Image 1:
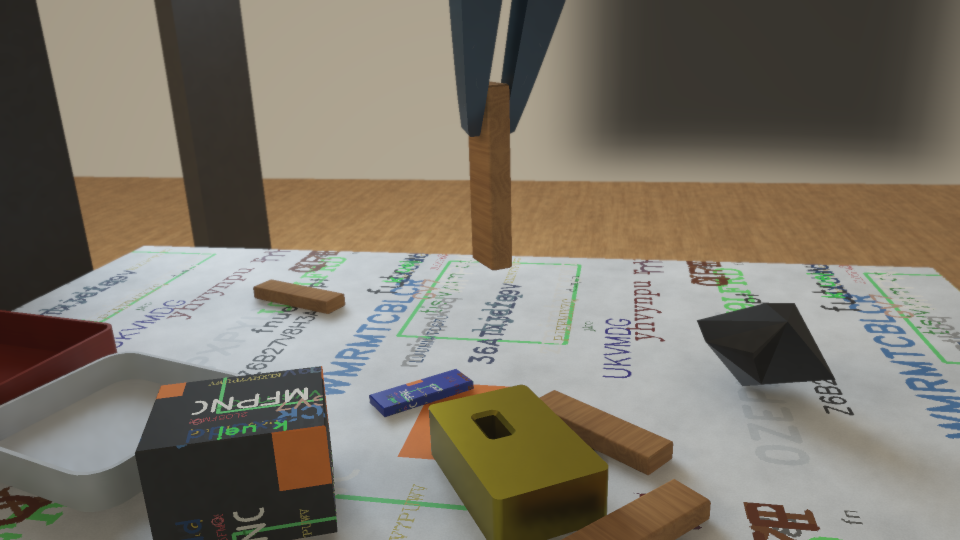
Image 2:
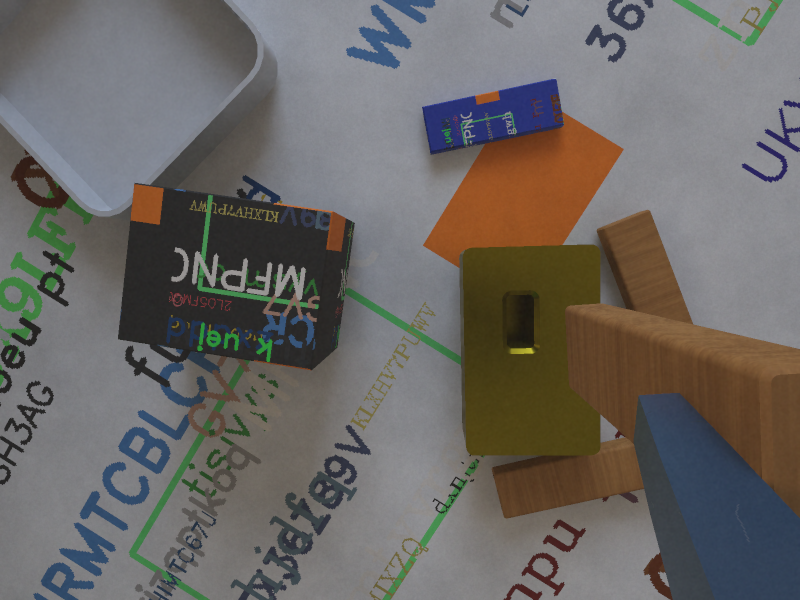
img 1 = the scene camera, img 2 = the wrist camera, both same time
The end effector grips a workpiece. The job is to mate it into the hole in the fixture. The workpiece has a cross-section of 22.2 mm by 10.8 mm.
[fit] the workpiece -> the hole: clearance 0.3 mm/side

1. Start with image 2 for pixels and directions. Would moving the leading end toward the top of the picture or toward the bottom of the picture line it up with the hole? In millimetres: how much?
down, 3 mm

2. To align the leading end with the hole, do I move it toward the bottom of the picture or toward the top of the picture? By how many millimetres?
down, 3 mm

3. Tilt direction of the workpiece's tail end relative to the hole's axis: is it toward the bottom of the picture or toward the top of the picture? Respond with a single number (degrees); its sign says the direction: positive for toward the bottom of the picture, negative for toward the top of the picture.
0

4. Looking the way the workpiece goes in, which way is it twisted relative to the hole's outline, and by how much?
Counterclockwise, 3°

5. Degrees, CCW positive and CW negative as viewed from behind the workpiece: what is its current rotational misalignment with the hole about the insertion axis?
3°
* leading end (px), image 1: x=492, y=263
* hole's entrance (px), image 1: x=492, y=424
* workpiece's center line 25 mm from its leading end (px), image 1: x=490, y=210
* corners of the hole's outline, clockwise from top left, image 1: x=473, y=415, x=494, y=411, x=513, y=432, x=491, y=437
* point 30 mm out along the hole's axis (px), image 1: x=491, y=369
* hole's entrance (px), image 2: x=521, y=322
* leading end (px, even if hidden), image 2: x=587, y=346
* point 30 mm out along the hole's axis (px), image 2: x=535, y=331
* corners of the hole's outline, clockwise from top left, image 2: x=506, y=295, x=534, y=294, x=535, y=348, x=507, y=349
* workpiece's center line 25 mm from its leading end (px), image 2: x=622, y=365
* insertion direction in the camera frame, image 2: [0.06, -0.07, 1.00]
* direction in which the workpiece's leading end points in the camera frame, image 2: [0.06, -0.07, 1.00]
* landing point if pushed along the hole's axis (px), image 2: x=528, y=315
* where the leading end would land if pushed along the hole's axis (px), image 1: x=496, y=419
